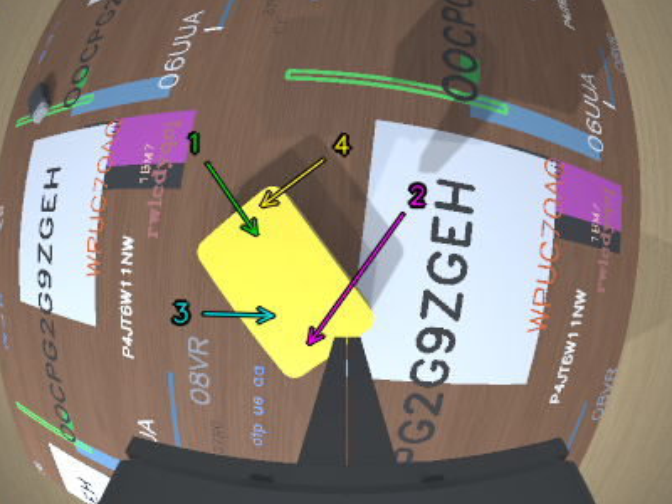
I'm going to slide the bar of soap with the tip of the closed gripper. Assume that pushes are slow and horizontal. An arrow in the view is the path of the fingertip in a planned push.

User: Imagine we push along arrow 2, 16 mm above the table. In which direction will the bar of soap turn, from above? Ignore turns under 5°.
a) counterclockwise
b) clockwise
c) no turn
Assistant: b
